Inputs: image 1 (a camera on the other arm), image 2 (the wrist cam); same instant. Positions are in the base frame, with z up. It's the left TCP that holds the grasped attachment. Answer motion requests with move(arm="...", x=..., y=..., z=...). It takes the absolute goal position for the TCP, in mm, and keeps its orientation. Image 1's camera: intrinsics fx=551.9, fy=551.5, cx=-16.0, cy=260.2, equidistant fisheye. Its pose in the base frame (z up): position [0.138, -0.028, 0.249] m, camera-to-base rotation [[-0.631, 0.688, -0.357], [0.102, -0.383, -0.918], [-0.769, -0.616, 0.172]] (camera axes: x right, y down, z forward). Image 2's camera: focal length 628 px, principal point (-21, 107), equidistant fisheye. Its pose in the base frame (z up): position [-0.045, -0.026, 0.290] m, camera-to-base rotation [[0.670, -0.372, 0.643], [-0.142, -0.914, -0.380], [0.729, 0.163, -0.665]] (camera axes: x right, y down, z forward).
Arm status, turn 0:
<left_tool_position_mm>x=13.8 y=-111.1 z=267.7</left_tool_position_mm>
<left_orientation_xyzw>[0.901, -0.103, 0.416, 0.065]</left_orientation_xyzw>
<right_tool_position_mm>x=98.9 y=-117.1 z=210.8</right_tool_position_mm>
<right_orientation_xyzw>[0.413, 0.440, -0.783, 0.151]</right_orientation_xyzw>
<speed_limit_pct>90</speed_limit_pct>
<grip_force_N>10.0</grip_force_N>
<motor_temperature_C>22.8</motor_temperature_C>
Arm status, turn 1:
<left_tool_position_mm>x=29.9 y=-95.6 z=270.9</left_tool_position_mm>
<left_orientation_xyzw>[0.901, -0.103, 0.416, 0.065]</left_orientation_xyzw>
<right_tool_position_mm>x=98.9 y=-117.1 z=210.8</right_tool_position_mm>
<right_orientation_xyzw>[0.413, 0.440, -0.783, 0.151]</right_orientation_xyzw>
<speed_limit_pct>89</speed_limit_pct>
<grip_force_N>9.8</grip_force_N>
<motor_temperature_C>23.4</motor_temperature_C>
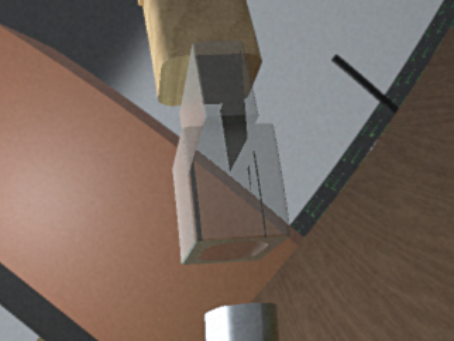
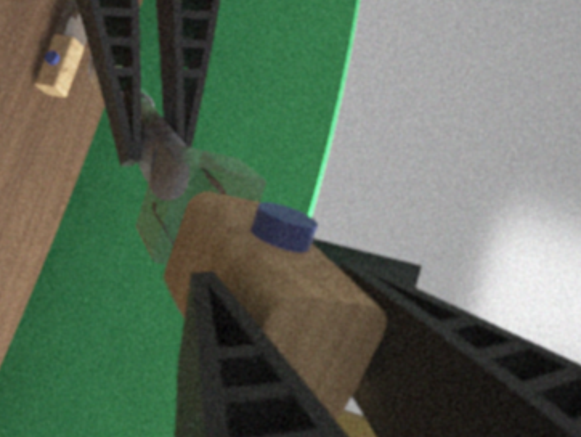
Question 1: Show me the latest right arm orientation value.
[0.413, 0.440, -0.783, 0.151]
